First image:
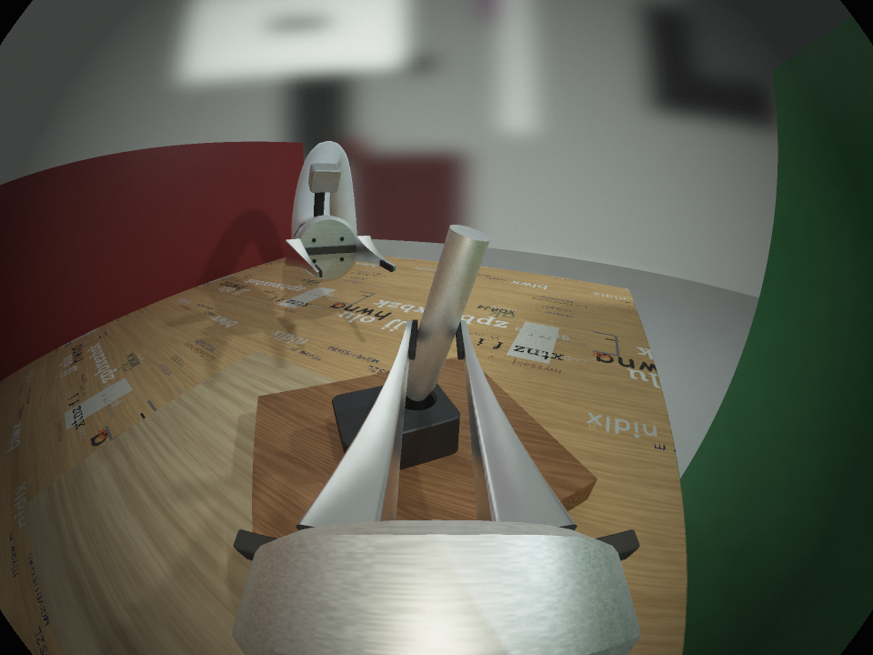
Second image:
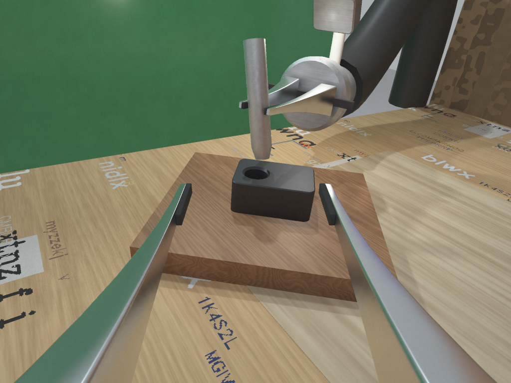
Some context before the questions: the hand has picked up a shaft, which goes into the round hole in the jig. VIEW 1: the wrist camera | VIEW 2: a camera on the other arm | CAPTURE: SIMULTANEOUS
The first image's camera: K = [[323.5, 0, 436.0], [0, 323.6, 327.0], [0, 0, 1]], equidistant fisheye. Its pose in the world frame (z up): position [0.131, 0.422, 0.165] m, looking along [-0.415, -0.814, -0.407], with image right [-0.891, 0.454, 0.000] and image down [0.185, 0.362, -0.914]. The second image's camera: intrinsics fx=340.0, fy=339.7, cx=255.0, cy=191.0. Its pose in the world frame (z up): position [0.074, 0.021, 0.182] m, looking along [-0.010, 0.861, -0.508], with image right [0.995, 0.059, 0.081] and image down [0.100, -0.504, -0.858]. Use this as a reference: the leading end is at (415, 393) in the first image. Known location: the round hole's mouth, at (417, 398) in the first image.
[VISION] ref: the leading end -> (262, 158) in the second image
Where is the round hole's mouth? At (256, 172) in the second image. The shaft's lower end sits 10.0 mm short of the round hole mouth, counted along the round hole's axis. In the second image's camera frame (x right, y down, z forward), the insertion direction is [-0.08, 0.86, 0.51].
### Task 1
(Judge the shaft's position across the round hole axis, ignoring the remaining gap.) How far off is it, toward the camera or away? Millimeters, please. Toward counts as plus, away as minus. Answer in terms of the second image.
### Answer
-7.8 mm
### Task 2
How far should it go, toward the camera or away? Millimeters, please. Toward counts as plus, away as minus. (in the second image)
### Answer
+7.8 mm
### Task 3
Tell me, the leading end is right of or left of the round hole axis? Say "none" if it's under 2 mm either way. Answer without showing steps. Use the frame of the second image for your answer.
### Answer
right
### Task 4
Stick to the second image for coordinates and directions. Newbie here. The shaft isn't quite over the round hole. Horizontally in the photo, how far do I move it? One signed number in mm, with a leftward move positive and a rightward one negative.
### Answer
+4.1 mm
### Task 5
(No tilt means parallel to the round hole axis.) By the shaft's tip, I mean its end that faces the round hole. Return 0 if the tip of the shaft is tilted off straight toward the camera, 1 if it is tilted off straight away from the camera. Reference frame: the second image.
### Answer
0
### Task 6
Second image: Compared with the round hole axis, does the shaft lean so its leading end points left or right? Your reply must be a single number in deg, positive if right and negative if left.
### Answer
9.5
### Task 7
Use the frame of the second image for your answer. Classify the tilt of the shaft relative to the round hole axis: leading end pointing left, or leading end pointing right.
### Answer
right
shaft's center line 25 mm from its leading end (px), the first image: (427, 360)
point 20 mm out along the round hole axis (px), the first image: (416, 369)
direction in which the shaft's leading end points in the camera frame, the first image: [-0.27, 0.80, 0.53]
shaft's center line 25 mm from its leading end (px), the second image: (260, 129)
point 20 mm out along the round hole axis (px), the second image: (258, 151)
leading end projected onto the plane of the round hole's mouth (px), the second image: (261, 169)
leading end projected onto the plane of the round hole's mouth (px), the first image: (416, 407)
